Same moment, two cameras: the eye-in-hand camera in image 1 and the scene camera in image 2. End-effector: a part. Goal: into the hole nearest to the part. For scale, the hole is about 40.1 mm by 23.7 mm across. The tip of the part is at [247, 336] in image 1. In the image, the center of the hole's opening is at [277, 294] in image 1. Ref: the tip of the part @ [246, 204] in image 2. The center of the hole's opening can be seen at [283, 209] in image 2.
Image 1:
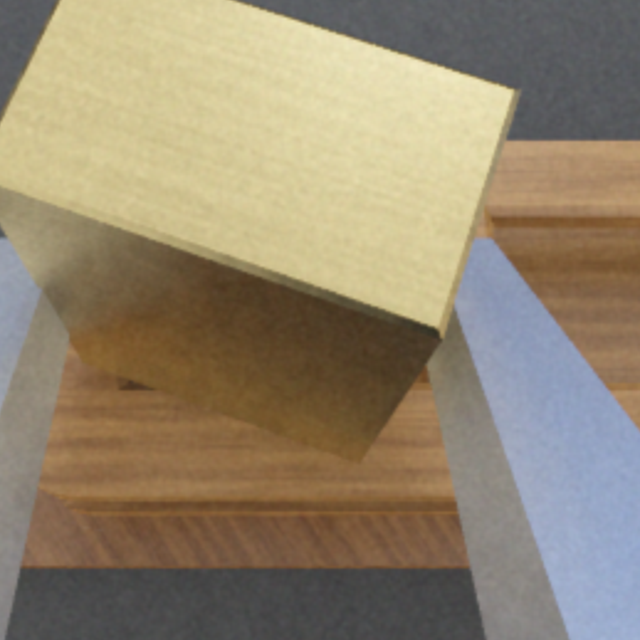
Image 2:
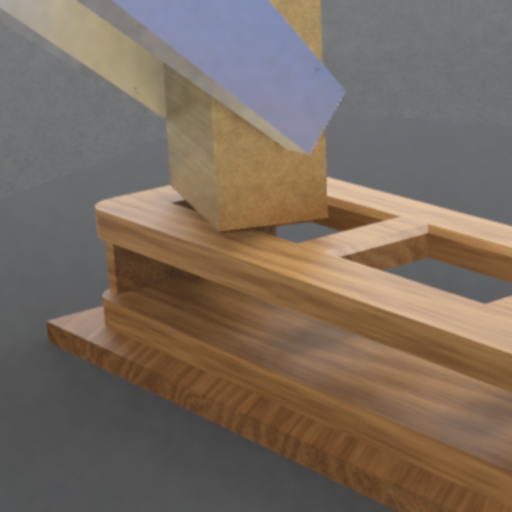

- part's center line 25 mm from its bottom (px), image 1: [248, 279]
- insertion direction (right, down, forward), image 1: [0.00, 0.34, 0.94]
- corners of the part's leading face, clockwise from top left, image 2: [174, 189], [268, 178], [324, 220], [221, 233]
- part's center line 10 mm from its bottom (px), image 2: [243, 155]
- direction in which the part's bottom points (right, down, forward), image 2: [0.04, 0.94, 0.33]
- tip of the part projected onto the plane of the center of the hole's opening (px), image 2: [246, 211]
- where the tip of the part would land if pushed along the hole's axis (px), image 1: [247, 339]
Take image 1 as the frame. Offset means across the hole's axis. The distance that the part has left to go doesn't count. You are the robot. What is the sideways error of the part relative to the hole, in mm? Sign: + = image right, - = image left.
-3.7 mm
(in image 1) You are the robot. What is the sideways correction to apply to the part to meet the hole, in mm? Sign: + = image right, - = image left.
+3.7 mm
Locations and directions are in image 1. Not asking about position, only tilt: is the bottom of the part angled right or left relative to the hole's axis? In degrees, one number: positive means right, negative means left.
0.0
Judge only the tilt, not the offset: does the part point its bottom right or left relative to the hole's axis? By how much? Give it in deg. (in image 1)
0.0°
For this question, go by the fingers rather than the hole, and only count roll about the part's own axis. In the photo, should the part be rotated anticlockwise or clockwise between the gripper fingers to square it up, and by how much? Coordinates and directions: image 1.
It should be rotated 20.2° anticlockwise between the fingers.
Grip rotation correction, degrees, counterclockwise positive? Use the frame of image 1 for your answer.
+20.2°
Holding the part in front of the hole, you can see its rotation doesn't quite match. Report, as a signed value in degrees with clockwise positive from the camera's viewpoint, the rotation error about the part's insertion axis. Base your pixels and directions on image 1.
+20.2 degrees
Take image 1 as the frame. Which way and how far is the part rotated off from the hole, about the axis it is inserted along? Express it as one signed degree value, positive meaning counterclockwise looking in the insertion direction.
-20.2°
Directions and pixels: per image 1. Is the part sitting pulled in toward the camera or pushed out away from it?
Pulled in toward the camera, 6.5 mm.
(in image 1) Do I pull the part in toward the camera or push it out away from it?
Push it out away from the camera, 6.5 mm.
